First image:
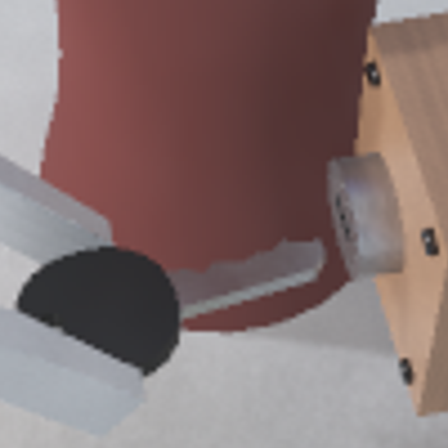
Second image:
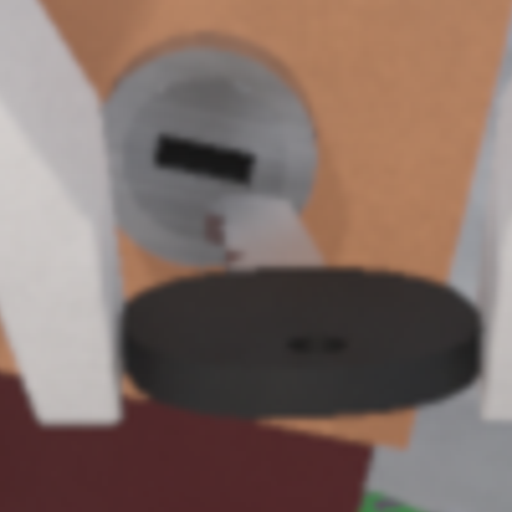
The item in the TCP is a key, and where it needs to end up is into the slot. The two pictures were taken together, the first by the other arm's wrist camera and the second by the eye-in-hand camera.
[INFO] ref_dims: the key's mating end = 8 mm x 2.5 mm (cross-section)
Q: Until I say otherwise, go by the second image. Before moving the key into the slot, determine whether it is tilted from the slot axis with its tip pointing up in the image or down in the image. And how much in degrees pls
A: down, 1°
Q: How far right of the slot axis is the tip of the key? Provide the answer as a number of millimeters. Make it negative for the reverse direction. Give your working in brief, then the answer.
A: Tip at (236, 208), slot at (204, 159)
Gap along the axis ≈ 4.2 mm
Pushed straight in, it lands at (237, 195)
Its miss has a component of 32.1 px right
Scale that way ≈ 11.76 px/mm
Offset = 32.1 / 11.76 = 2.7 mm
Final answer: 2.7
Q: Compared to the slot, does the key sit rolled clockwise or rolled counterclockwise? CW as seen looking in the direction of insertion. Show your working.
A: Across its tip, its midline runs from (221, 209) to (250, 208)
Matched to the slot, that would run from (222, 206) to (249, 211)
So it's rolled about 12° counterclockwise
Final answer: counterclockwise
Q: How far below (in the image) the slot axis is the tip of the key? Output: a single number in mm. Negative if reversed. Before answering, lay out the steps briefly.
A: Tip at (236, 208), slot at (204, 159)
Gap along the axis ≈ 4.2 mm
Pushed straight in, it lands at (237, 195)
Its miss has a component of 36.2 px down in the image
Scale that way ≈ 11.42 px/mm
Offset = 36.2 / 11.42 = 3.2 mm
Final answer: 3.2
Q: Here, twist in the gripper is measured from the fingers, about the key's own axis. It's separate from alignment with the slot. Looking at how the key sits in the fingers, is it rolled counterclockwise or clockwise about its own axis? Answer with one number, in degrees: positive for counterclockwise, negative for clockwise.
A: 0
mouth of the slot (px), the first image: (343, 219)
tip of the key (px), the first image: (322, 250)
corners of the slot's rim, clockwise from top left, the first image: (337, 192), (351, 237), (350, 247), (336, 202)
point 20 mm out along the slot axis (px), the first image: (220, 242)
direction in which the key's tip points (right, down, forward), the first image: [0.95, -0.22, 0.23]
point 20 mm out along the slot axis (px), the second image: (195, 222)
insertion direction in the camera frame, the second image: [-0.02, -0.32, 0.95]
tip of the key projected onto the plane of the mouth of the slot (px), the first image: (348, 246)
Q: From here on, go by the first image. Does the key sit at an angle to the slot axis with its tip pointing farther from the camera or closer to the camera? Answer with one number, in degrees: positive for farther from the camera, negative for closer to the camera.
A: 6
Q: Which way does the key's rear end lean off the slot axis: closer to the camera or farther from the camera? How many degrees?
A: closer, 6°
